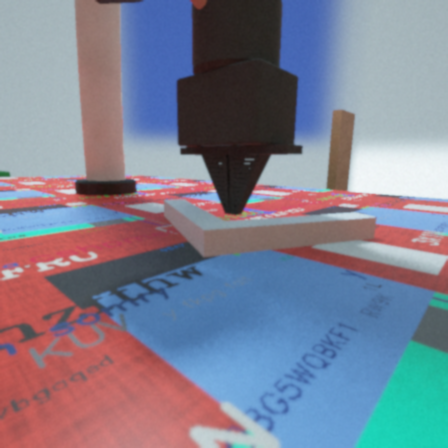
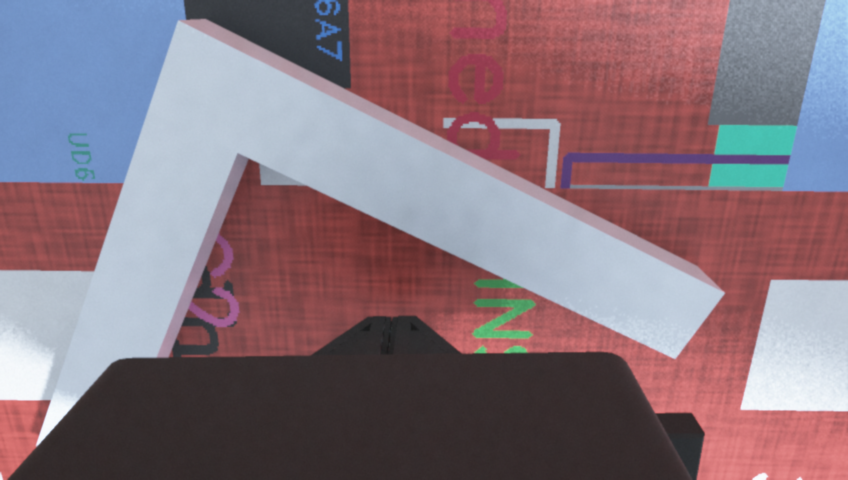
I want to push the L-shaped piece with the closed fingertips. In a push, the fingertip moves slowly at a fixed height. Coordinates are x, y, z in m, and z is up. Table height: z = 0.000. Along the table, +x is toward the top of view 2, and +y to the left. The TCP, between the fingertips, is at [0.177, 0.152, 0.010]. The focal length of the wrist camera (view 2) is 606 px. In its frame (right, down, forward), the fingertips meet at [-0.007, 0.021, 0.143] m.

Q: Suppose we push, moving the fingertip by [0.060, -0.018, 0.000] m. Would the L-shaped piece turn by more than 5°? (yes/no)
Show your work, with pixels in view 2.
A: The push goes from [392, 329] to [477, 66].
In view 2, it goes mostly up.
The center of mass is at [303, 252]. Projected to the push's height, it's at [300, 256].
The push's line passes right of the center of mass.
Pushing up, right of the center of mass, turns it counterclockwise.
Answer: yes
